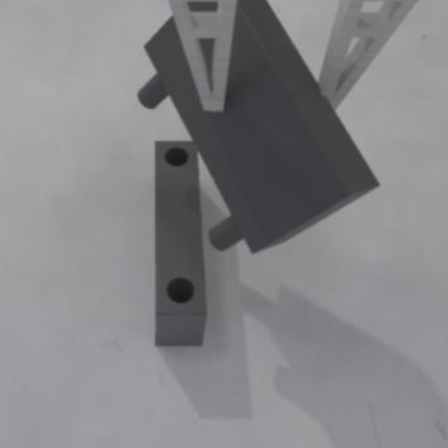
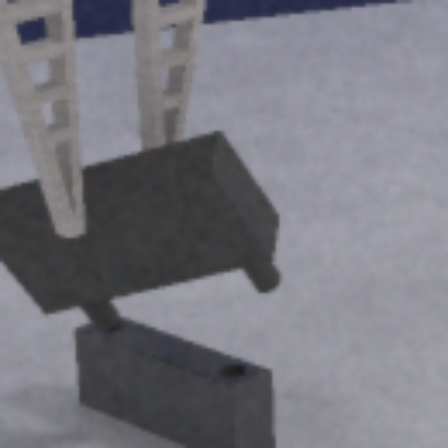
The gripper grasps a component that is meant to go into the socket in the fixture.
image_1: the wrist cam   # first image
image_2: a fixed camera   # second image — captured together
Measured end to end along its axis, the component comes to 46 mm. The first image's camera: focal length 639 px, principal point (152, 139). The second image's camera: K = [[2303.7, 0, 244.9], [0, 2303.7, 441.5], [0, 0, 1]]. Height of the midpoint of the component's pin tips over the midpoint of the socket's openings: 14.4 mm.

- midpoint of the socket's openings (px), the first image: (178, 218)
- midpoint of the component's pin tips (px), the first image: (180, 167)
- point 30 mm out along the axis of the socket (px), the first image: (182, 154)
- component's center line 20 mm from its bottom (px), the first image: (225, 130)
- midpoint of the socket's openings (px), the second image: (170, 348)
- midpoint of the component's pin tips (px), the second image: (187, 302)
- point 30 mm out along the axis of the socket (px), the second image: (164, 235)
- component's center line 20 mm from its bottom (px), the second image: (149, 251)
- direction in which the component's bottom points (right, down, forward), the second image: [0.44, 0.57, 0.69]
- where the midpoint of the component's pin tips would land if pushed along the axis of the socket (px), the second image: (190, 355)
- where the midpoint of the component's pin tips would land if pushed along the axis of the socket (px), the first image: (178, 196)

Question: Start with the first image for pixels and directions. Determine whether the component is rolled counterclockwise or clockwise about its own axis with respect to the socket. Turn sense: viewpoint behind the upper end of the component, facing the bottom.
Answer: counterclockwise

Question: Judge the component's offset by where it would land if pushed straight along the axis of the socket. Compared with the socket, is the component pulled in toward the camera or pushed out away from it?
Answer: Pushed out

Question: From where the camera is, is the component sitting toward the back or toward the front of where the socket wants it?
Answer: back

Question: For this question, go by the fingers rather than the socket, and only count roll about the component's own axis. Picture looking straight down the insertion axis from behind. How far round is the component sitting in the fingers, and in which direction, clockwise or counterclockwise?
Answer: 31° counterclockwise

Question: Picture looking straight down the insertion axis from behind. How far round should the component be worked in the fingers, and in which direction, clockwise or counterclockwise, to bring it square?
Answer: 31° clockwise

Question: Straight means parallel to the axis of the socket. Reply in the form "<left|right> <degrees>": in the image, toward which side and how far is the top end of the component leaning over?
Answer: right 35
